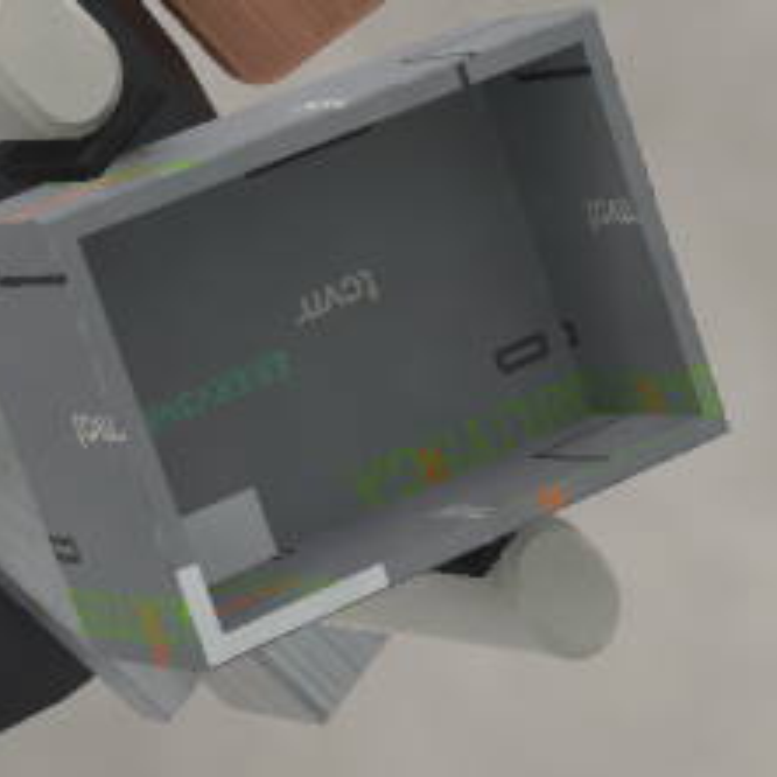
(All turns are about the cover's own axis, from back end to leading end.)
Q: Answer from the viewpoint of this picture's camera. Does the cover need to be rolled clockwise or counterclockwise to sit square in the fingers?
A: counterclockwise

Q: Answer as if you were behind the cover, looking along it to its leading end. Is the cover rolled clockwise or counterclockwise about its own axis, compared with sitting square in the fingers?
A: counterclockwise
